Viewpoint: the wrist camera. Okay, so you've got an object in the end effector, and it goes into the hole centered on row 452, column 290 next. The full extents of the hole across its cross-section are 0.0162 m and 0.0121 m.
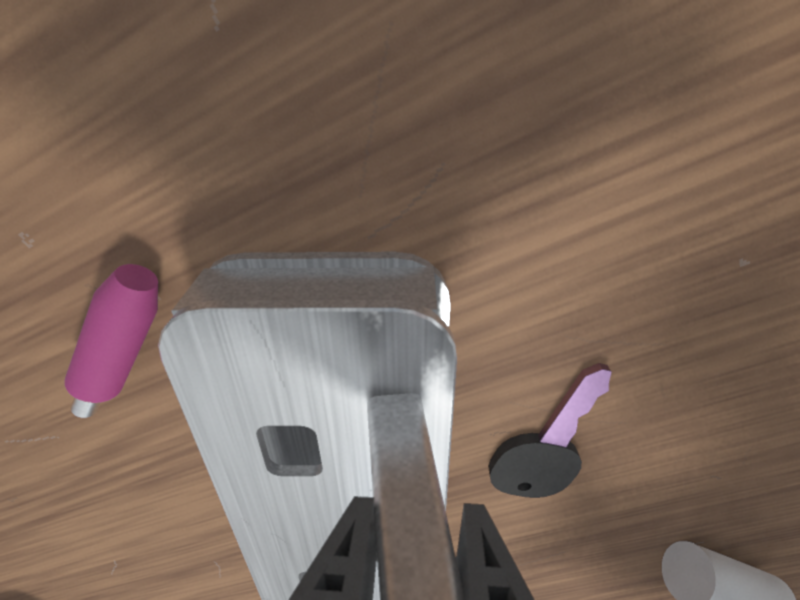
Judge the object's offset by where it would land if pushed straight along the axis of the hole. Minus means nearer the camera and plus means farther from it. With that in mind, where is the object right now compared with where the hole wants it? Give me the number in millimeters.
-14.1 mm

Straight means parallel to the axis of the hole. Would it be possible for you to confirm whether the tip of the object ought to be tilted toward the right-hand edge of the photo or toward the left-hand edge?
It ought to be tilted toward the right-hand edge.

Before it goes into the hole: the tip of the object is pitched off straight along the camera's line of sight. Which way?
Away from the lens

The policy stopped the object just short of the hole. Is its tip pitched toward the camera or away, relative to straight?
Its tip is pitched away from the camera.

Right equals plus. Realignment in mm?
-19.2 mm
